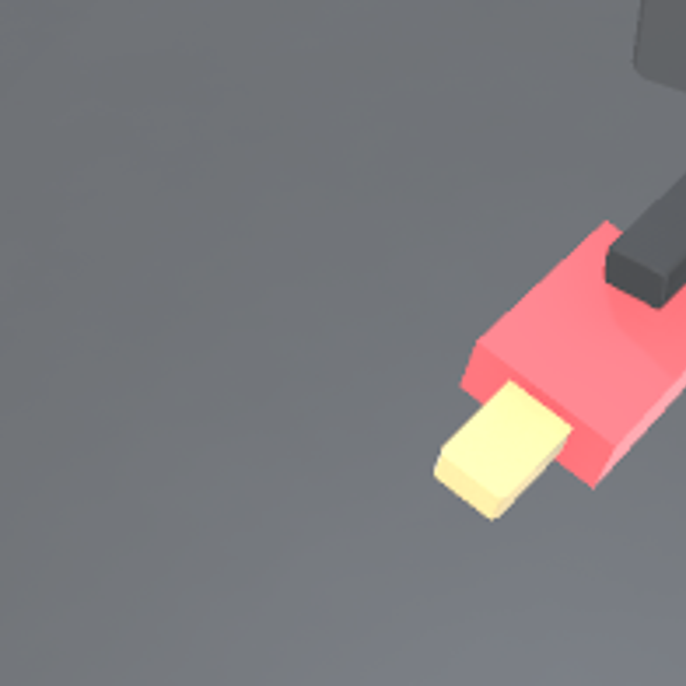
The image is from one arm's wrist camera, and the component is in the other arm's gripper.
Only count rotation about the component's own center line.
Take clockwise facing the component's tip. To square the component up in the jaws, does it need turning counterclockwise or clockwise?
Counterclockwise
